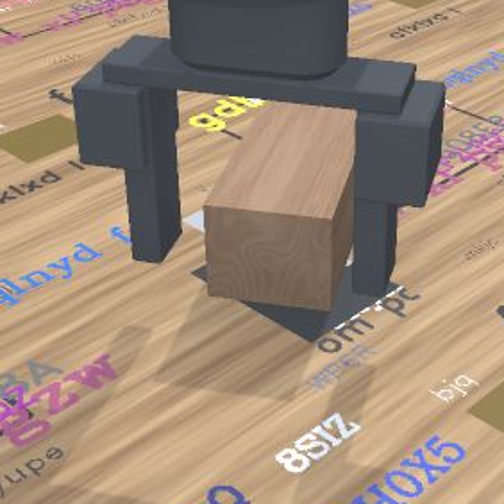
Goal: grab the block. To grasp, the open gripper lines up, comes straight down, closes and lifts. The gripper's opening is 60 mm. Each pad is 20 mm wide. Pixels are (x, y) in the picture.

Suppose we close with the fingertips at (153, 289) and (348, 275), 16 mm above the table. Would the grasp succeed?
No.
